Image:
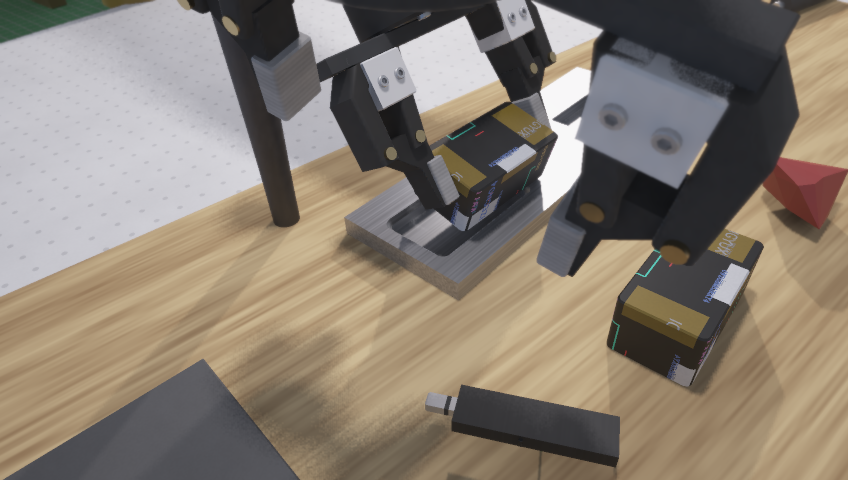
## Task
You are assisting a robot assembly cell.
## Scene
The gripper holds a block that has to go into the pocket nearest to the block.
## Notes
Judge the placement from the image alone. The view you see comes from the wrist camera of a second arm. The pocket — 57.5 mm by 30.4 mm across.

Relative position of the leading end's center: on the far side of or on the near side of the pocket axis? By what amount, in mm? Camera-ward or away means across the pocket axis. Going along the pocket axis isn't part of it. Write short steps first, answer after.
Leading end at [480, 183], pocket at [460, 205]
Gap along the axis ≈ 5.1 mm
Pushed straight in, it lands at [480, 192]
Its miss has a component of 13.2 px to the far side
Scale that way ≈ 1.36 px/mm
Offset = 13.2 / 1.36 = 9.7 mm
Final answer: 9.7 mm to the far side
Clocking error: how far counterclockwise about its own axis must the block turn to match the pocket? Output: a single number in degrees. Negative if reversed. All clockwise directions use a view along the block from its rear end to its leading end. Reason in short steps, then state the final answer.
Across its leading end, its midline runs from [456, 164] to [505, 201]
Matched to the pocket, that would run from [456, 165] to [505, 201]
So it's rolled about 1° clockwise
Final answer: 1
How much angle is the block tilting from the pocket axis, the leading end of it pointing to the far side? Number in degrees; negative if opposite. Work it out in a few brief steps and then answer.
Leading end at [480, 183]
20 mm back along its center line: [491, 148]
If it were straight, that would be at [481, 143]
The difference has a component of 3.8 px to the near side
At about 1.28 px/mm, that's 3.8 / 1.28 = 3.0 mm
Its rear end leans asin(3.0 / 20) = 9° that way, so its leading end points to the far side
Final answer: 9
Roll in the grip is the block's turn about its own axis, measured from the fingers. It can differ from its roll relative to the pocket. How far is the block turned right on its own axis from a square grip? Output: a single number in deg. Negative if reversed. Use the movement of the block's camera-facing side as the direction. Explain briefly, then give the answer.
Across its leading end, its midline runs from [456, 164] to [505, 201]
Square in the fingers, that would run from [456, 165] to [505, 201]
So it's rolled about 1° left
Final answer: -1
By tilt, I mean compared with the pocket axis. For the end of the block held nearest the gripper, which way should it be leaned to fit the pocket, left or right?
left
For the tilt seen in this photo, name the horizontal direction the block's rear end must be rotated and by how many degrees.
Left, 12°
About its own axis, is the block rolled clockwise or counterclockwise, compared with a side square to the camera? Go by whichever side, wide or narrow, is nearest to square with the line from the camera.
Clockwise
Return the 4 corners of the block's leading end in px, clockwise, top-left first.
[413, 192], [495, 140], [542, 174], [463, 232]
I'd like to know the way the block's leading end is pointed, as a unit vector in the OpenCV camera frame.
[-0.16, 0.64, 0.75]
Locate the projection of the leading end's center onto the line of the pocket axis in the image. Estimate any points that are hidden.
[460, 195]
